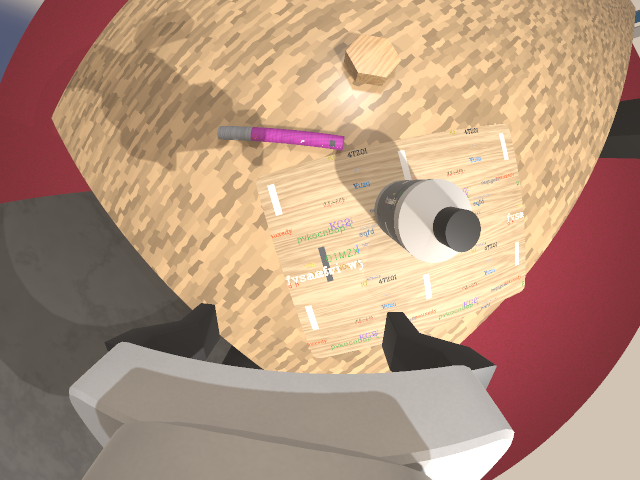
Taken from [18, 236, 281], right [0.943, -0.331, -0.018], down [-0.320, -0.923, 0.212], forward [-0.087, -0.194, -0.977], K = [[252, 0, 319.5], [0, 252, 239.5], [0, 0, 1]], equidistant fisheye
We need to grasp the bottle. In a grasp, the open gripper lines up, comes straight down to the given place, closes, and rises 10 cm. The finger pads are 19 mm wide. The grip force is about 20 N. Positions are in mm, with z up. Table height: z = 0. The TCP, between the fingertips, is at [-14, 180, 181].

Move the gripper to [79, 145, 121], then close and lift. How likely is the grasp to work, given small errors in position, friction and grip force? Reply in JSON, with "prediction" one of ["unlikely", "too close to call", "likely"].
{"prediction": "unlikely"}
